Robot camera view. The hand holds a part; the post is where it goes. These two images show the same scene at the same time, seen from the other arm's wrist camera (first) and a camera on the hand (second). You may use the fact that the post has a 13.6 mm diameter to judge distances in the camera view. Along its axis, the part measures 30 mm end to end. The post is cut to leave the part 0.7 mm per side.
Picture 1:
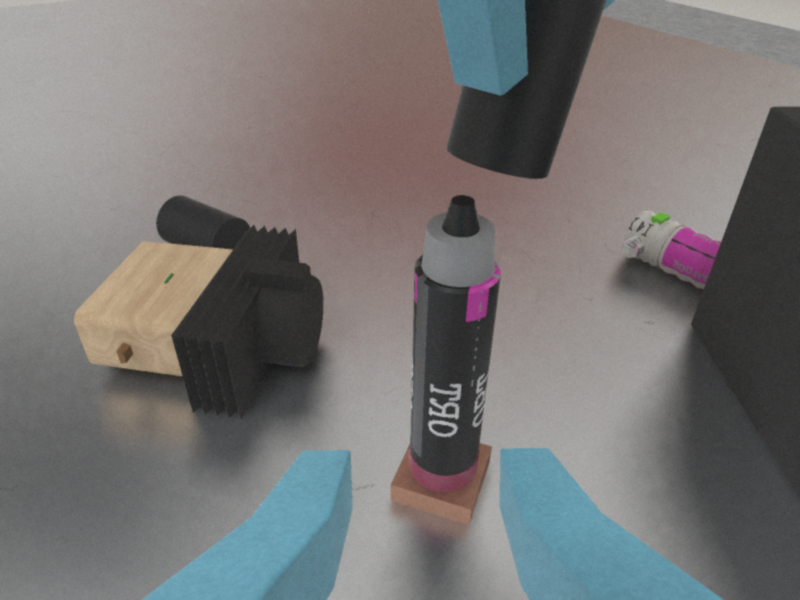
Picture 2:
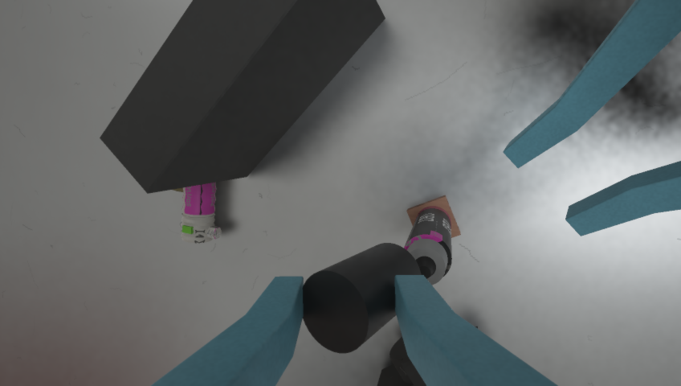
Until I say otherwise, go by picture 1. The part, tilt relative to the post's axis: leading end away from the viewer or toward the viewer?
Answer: toward

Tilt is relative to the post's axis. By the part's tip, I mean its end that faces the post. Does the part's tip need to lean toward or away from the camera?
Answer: It needs to lean away from the camera.

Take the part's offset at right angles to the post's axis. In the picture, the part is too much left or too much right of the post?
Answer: Too much right

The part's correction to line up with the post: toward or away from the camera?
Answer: Toward

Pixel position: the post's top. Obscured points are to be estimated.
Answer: (462,200)

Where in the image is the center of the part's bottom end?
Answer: (496,162)

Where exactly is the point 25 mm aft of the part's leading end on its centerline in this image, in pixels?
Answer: (541,12)

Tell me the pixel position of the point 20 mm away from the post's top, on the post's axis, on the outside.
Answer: (471,84)

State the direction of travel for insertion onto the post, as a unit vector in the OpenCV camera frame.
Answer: [-0.02, 0.80, 0.60]

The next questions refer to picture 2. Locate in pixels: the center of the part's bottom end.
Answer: (391,274)

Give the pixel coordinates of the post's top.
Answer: (423,272)

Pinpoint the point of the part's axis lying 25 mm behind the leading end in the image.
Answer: (344,304)

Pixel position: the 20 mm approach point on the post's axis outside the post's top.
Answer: (418,300)

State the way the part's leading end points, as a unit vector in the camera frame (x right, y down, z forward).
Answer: [0.56, -0.09, 0.82]

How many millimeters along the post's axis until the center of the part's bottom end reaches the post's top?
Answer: 4.2 mm

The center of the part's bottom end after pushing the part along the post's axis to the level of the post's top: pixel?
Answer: (393,269)

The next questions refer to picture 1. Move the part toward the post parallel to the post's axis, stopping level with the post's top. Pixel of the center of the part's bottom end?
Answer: (494,184)
